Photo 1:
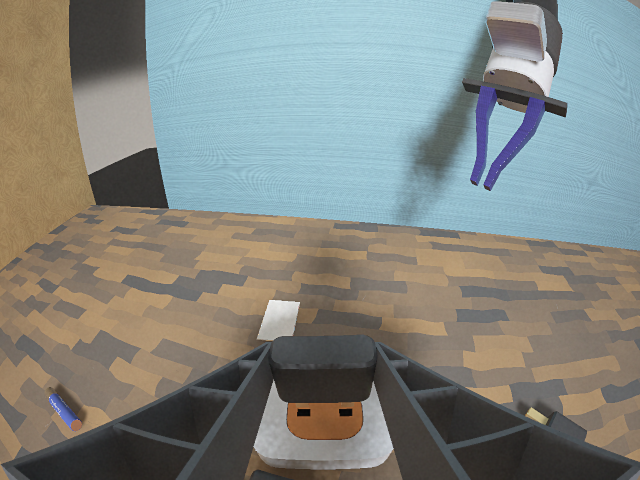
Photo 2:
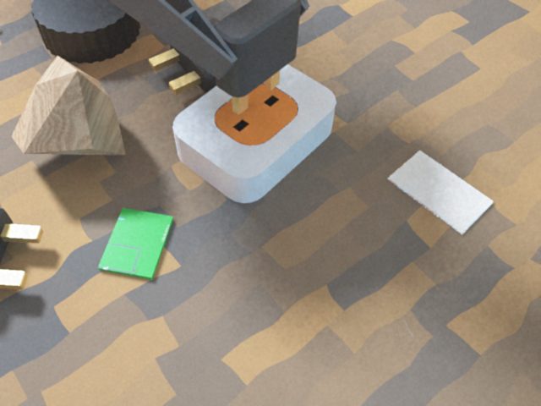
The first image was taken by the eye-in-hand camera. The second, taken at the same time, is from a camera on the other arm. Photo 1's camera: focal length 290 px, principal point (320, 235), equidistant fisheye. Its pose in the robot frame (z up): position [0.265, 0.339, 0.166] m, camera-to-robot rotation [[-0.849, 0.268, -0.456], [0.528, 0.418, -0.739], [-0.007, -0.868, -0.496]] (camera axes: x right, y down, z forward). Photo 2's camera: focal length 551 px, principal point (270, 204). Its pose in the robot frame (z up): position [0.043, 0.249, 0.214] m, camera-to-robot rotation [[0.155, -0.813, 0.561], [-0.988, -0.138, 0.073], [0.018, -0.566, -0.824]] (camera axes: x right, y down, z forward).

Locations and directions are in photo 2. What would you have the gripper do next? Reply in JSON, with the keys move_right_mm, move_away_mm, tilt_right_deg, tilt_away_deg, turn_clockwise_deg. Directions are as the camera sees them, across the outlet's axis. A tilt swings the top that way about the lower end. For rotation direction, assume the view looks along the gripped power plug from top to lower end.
{"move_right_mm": 0.1, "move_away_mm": 0.1, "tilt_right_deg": -1, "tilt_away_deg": -1, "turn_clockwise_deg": 0}
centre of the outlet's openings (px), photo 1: (324, 412)
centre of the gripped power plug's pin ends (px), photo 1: (325, 404)
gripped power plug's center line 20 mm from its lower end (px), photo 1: (324, 385)
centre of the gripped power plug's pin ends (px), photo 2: (256, 97)
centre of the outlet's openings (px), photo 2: (256, 113)
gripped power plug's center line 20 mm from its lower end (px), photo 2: (257, 64)
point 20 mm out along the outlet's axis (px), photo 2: (256, 82)
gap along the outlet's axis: 10.2 mm
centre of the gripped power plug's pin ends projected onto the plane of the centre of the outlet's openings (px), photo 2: (256, 113)
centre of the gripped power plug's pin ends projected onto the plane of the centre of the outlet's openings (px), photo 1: (325, 412)
